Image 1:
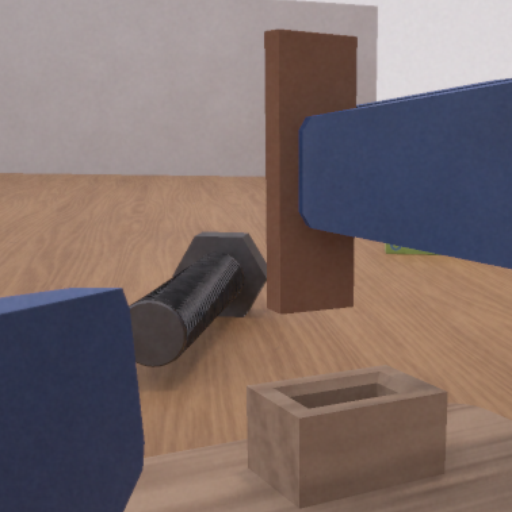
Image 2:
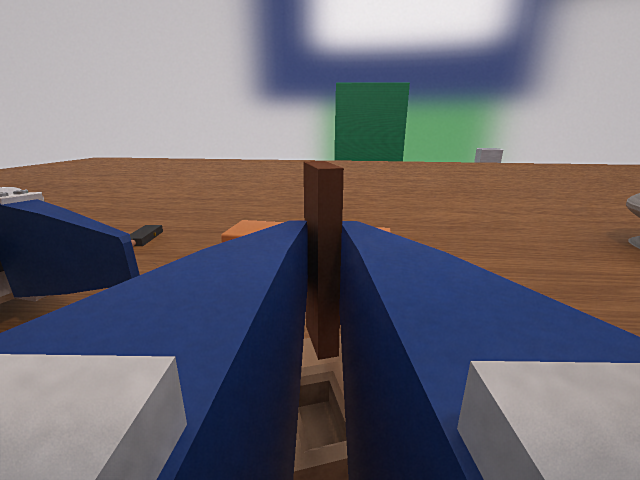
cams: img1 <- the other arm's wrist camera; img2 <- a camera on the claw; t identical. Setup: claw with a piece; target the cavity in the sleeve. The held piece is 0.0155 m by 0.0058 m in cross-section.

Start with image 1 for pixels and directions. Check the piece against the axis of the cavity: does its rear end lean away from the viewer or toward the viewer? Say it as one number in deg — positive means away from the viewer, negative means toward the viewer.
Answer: 0
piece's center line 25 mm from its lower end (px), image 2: (321,261)
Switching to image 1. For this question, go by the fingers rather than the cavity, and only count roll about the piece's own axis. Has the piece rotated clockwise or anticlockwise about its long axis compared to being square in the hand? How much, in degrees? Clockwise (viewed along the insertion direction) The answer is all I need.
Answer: 15° anticlockwise
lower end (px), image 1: (310,307)
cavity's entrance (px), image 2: (320,405)
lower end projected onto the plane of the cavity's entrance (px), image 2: (320,386)
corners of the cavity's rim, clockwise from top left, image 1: (285,388), (377,374), (407,388), (312,404)
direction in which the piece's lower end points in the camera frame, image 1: [-0.03, 0.97, 0.24]
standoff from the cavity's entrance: 17 mm
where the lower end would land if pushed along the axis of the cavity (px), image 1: (311,391)
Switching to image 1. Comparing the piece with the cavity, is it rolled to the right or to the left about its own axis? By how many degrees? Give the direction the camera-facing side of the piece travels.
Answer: 0°
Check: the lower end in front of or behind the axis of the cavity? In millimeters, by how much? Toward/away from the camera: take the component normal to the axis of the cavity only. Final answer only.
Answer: 2 mm in front
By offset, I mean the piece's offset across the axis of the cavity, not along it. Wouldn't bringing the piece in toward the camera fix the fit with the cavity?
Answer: No
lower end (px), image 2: (321,340)
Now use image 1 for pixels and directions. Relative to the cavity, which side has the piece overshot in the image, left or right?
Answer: Left
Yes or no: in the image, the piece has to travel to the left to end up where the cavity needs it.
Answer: No
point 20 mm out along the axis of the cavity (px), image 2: (320,347)
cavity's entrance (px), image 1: (347,388)
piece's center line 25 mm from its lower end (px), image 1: (311,175)
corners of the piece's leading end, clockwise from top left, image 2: (306,326), (324,324), (339,356), (318,360)
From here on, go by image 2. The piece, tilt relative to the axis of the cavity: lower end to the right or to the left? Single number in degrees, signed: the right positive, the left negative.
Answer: 0
